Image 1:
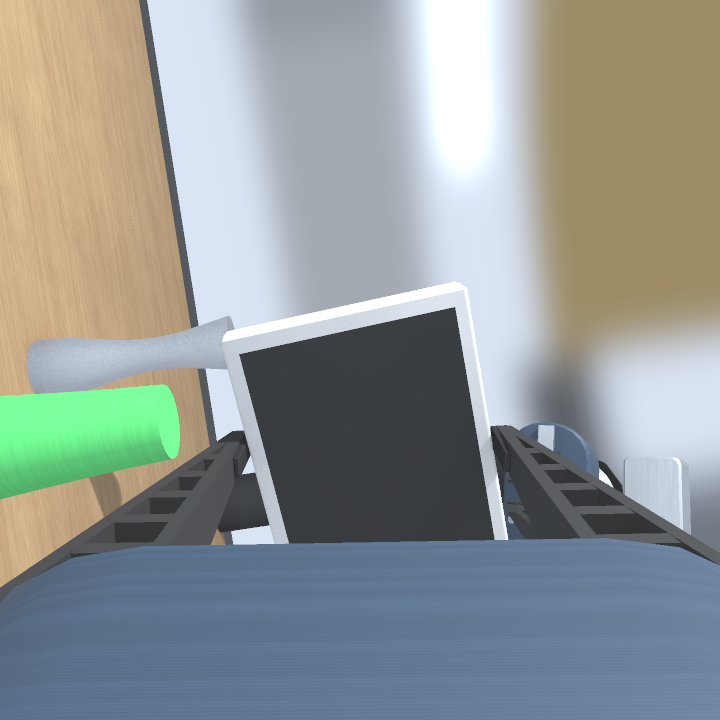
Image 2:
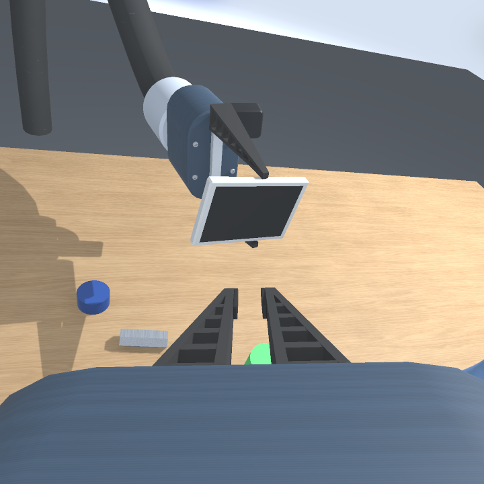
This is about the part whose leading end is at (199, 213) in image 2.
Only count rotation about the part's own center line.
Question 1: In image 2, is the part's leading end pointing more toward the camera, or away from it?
Toward
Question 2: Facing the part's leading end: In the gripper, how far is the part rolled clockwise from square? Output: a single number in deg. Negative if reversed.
5
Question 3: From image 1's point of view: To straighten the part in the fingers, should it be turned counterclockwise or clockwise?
Clockwise
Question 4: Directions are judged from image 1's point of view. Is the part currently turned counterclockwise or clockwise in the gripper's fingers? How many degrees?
Counterclockwise, 5°
